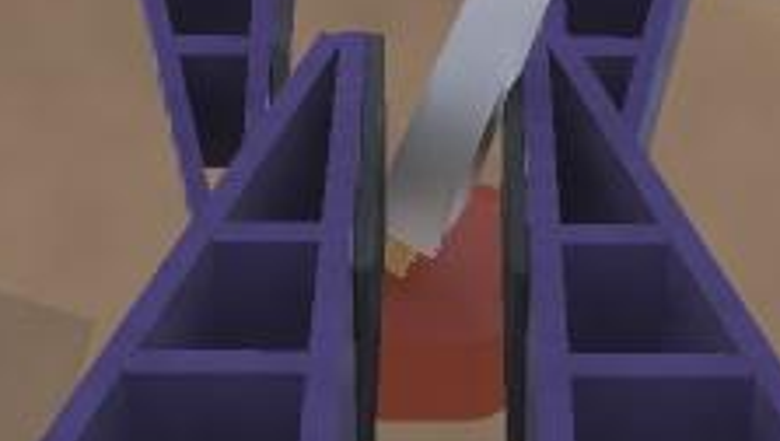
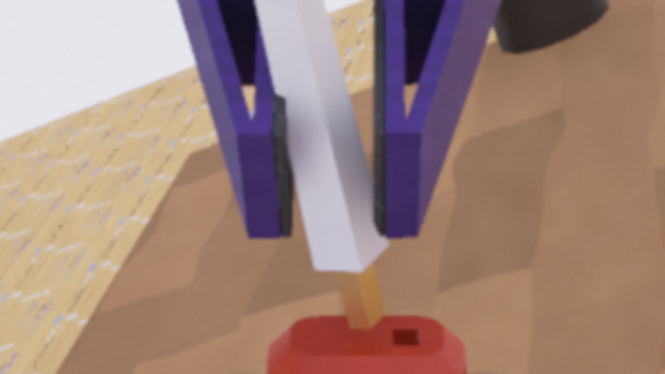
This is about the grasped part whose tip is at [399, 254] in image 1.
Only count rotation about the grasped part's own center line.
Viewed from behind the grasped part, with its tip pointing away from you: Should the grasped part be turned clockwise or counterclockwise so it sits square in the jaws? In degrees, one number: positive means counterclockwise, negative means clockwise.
28
